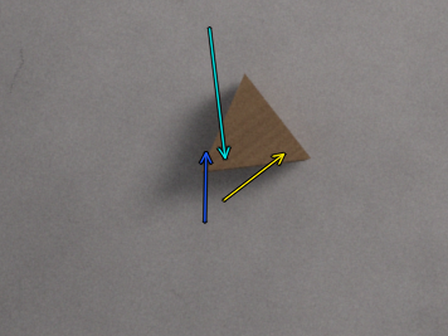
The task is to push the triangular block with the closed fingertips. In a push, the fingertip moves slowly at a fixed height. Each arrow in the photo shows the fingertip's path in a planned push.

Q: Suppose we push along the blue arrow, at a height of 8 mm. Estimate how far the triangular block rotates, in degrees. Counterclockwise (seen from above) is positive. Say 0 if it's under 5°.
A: -23
